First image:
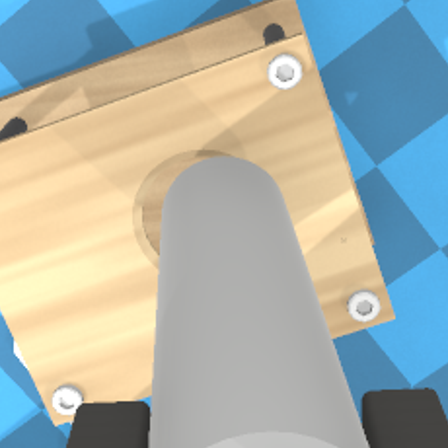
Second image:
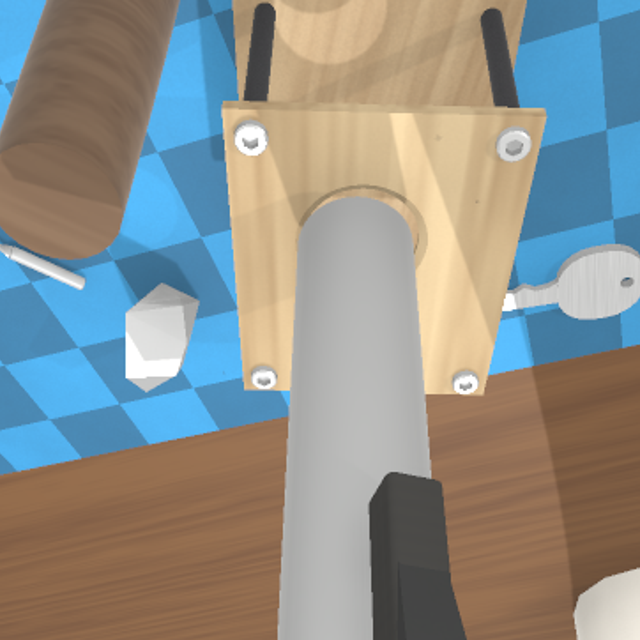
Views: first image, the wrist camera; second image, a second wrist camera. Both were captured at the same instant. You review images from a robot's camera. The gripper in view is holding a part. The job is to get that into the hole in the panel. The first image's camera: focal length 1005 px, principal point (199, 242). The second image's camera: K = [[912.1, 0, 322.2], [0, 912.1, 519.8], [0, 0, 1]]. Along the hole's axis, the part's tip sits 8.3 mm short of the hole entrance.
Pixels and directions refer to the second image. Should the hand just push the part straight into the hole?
No. Tilt the part's back end 2.7° away from the camera, pivoting on its tip. Move the part 0.0013 m right and 0.0051 m away from the camera. Then guide it straight in.
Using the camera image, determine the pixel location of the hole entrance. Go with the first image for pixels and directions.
(203, 218)
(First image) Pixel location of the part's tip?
(223, 216)
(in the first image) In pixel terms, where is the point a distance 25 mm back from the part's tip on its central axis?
(230, 261)
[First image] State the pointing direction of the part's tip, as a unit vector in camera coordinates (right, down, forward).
[-0.02, -0.33, 0.94]
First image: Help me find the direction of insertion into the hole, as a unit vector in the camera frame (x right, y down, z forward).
[0.03, -0.34, 0.94]
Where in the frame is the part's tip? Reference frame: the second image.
(355, 248)
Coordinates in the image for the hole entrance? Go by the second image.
(361, 242)
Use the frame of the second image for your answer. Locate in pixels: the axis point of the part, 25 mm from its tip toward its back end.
(356, 325)
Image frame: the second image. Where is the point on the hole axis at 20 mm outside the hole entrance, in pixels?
(362, 304)
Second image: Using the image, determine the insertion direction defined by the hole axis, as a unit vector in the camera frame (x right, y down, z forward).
[0.02, -0.82, 0.58]
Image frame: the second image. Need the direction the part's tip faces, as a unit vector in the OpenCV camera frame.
[0.01, -0.79, 0.62]
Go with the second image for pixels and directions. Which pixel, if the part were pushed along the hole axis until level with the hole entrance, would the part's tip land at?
(355, 223)
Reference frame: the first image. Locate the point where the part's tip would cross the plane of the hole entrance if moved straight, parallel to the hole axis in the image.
(224, 204)
